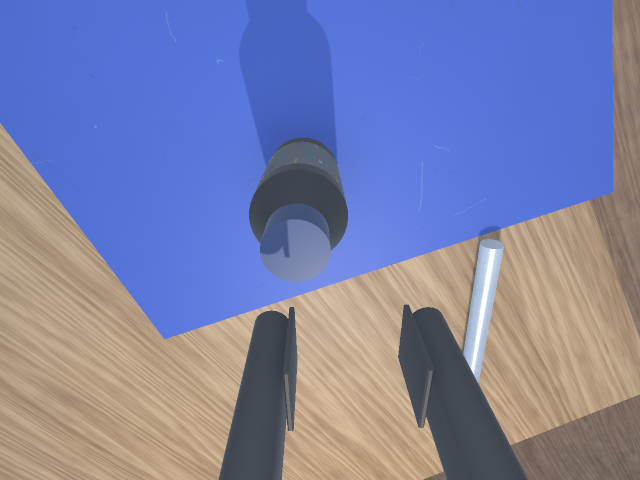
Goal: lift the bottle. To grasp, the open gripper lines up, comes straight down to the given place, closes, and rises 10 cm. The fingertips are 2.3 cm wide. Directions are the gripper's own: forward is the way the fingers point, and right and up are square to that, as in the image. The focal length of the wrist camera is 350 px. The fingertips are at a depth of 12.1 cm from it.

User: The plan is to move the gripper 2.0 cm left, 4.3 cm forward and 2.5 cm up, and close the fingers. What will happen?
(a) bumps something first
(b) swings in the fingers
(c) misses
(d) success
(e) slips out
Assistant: d

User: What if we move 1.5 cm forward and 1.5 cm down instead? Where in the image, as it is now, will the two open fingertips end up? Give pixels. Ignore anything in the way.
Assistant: (299, 336) and (388, 334)

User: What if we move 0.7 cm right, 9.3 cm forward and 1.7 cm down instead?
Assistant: (315, 250) and (374, 249)

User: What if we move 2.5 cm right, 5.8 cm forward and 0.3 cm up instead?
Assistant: (353, 247) and (426, 246)

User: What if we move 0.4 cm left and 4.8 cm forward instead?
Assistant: (292, 263) and (369, 261)

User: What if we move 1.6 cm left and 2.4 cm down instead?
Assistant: (255, 385) and (351, 382)

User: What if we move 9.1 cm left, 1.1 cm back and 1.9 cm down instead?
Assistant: (27, 406) and (134, 404)

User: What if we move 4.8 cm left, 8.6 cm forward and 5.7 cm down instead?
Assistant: (230, 312) and (287, 311)
